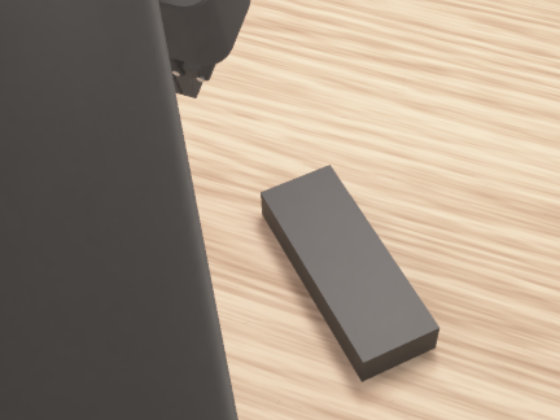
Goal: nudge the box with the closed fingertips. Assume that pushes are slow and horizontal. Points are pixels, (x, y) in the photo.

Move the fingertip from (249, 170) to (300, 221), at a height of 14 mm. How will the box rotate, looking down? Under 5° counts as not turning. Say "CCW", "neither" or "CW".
neither
